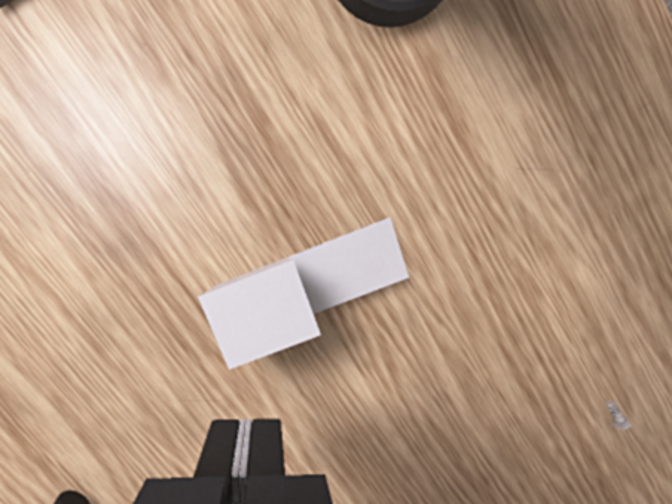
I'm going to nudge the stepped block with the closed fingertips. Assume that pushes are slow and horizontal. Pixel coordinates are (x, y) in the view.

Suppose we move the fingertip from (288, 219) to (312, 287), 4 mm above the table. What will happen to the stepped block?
It slides, and turns clockwise by about 25° (seen from above).
